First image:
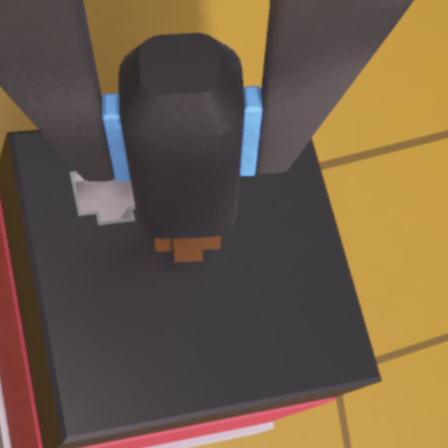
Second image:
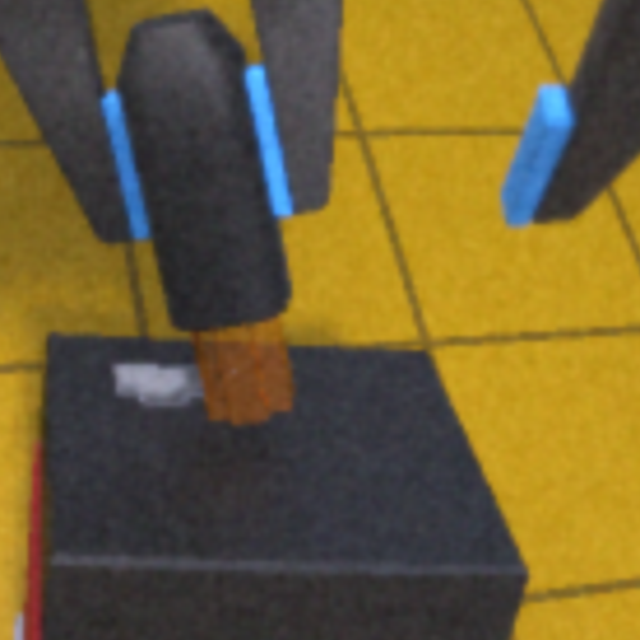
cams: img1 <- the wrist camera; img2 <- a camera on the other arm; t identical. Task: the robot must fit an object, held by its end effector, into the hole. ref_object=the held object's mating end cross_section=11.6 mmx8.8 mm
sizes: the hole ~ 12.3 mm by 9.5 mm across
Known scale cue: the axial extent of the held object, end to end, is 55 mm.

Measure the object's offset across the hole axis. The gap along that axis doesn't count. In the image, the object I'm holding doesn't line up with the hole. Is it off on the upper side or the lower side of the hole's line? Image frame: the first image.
lower
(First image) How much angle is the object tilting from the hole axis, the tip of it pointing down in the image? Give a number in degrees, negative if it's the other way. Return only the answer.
4
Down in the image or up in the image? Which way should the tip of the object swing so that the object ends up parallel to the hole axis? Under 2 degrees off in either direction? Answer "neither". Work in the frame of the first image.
up
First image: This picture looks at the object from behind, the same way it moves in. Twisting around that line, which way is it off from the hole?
Clockwise.
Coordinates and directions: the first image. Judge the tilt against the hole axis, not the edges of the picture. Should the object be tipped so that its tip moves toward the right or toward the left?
Its tip should move toward the left.
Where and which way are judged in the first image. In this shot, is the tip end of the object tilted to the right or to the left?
It's tilted to the right.
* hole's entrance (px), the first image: (109, 189)
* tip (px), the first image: (187, 233)
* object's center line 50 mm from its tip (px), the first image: (180, 85)
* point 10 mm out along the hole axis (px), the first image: (122, 169)
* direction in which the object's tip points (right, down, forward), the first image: [0.06, 0.42, 0.91]
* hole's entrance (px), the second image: (161, 380)
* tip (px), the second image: (252, 406)
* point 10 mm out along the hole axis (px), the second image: (168, 320)
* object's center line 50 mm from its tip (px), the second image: (178, 57)
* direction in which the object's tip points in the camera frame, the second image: [0.23, 0.92, 0.33]
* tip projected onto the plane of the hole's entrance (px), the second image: (249, 425)
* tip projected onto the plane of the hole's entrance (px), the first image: (182, 239)
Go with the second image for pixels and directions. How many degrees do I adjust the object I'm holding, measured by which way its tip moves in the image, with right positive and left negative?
-18°
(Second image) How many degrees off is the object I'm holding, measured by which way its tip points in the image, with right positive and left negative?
18°
